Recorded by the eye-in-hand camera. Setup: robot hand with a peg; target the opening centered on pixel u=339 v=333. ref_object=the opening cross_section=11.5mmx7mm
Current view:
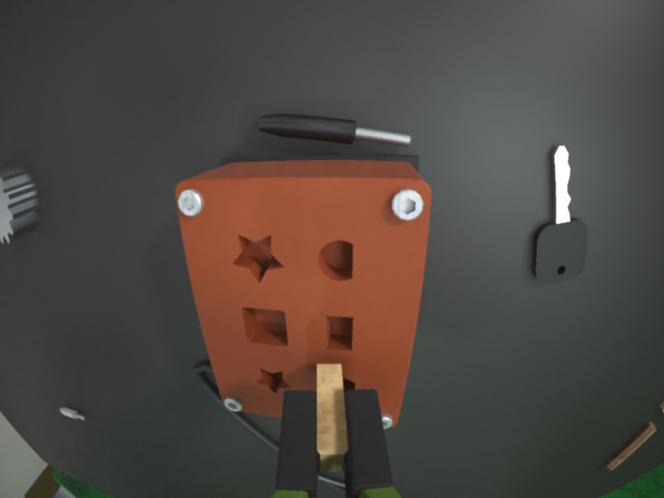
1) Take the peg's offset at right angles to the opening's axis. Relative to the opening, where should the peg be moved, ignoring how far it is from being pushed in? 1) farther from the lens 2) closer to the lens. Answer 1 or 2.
2
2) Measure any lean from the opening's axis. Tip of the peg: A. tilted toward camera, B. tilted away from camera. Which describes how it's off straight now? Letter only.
A
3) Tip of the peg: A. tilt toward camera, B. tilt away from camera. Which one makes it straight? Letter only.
B
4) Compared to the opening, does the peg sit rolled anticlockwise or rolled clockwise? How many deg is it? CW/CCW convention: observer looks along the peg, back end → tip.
Clockwise, 2 degrees
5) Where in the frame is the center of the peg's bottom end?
[328, 375]
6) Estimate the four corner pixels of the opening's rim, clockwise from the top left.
[326, 315], [353, 317], [351, 350], [326, 349]
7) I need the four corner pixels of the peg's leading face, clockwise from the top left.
[319, 364], [338, 363], [336, 385], [319, 385]
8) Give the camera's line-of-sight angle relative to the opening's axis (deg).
38 degrees
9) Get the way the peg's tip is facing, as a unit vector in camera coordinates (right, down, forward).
[0.00, -0.42, 0.91]
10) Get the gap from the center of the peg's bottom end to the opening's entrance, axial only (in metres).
0.0018 m
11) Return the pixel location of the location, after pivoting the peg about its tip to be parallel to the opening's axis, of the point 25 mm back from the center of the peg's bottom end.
[313, 445]
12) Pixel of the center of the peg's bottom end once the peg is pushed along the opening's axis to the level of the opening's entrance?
[329, 371]
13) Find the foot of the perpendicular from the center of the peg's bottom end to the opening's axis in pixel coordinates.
[338, 337]
